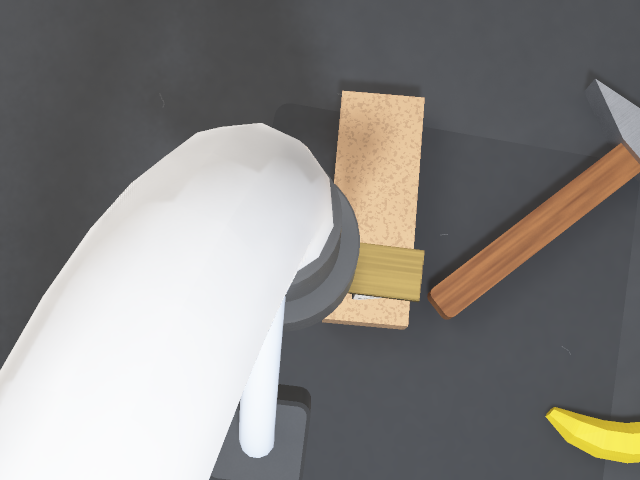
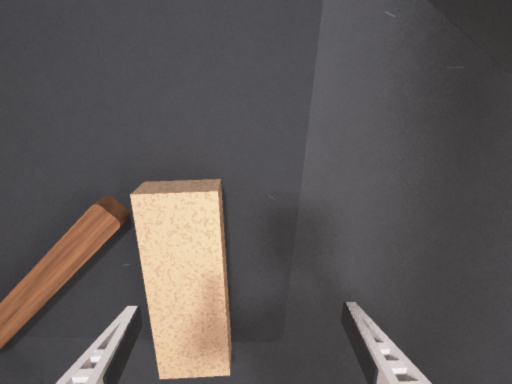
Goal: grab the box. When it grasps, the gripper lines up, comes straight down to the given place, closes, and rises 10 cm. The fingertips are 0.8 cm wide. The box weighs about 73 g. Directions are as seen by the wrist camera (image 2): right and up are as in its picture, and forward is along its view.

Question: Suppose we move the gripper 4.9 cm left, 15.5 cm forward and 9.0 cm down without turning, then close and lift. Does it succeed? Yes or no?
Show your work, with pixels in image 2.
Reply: Open fingertips: [151, 348] and [232, 346]
Their height above the table: 2.1 cm
Way in: clear.
The fingers overlap it by 1.0 cm from their tips.
Width at the pads: 5.7 cm
Once gripped, the pads press on it head-on.
Weight: about 73 g
Center of mass: [189, 283], 5.9 cm horizontally from the middle of where it's gripped
The pads can hold that.
Answer: Yes
